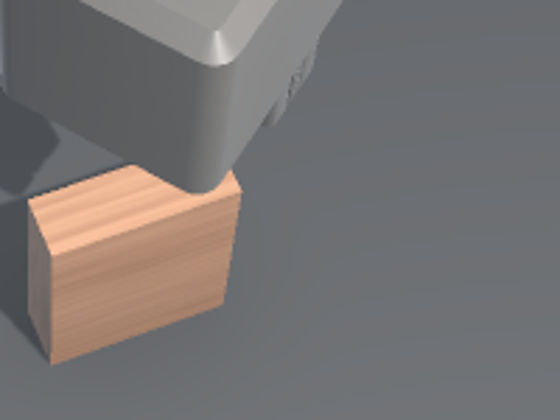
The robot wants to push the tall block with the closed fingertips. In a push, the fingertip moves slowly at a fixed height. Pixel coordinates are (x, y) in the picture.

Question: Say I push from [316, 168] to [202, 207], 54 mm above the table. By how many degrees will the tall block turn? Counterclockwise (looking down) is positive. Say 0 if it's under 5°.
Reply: 0
